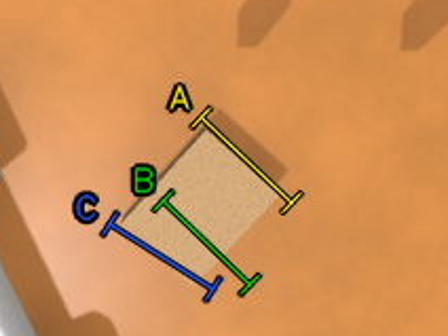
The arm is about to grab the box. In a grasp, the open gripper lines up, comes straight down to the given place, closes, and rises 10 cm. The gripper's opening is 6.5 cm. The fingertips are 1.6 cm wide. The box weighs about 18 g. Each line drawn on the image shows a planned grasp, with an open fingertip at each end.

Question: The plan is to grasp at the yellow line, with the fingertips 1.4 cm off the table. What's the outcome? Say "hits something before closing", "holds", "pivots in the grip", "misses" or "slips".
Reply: holds
